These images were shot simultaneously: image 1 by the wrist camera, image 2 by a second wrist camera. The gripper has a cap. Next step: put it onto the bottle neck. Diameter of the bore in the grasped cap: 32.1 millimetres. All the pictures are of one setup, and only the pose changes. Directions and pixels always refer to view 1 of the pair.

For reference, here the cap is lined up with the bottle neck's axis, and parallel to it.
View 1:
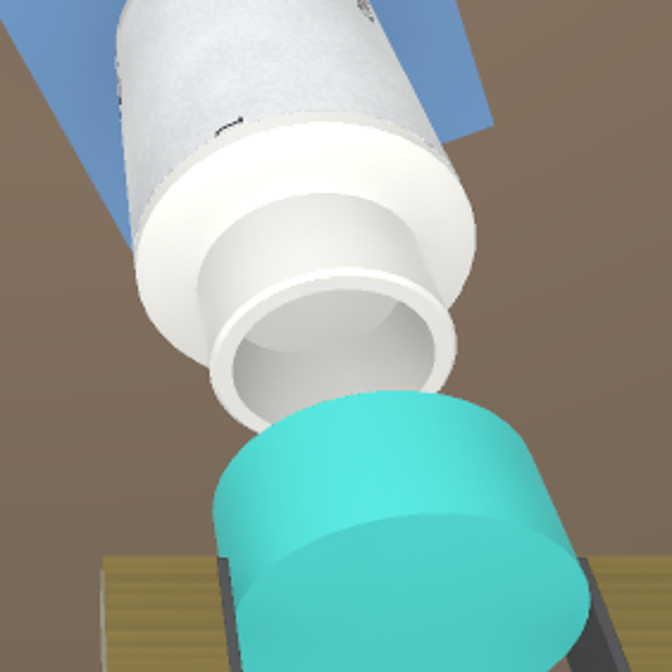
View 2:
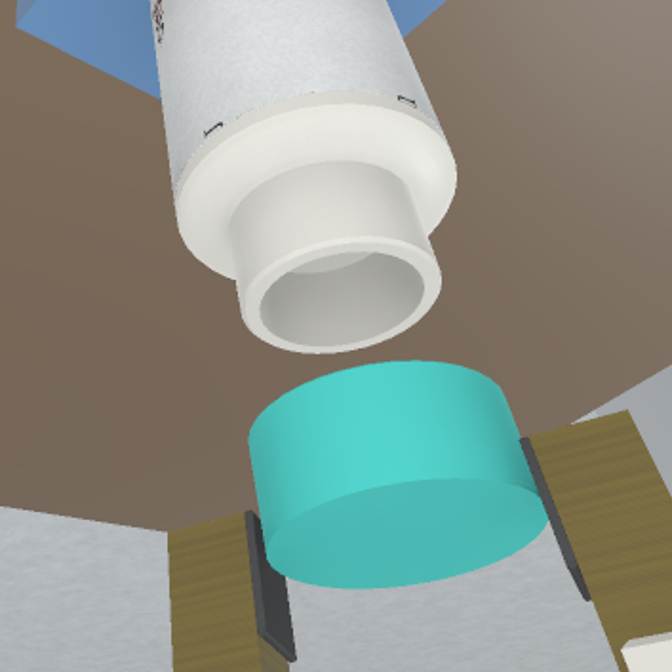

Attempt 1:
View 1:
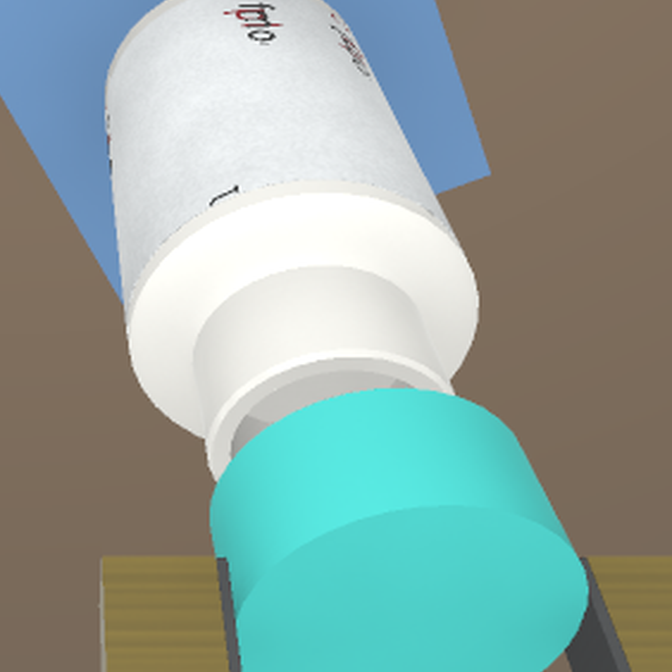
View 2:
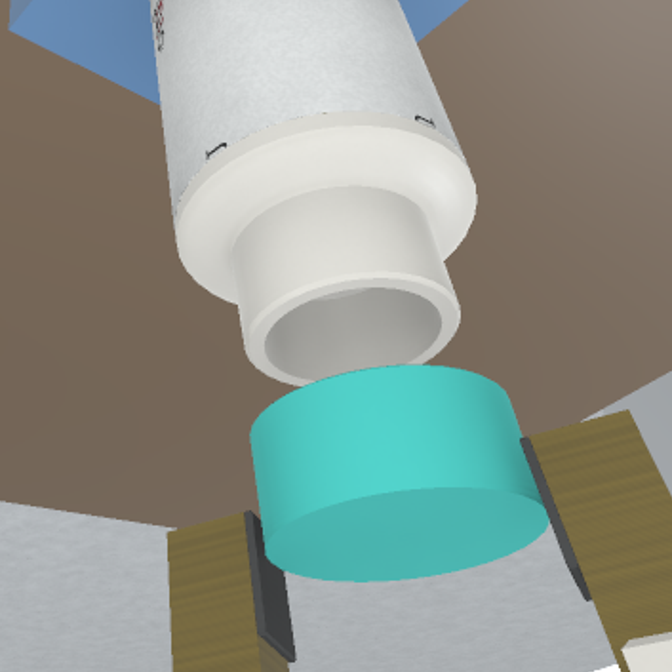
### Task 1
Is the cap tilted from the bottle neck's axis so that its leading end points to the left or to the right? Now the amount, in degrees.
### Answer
Left, 2°
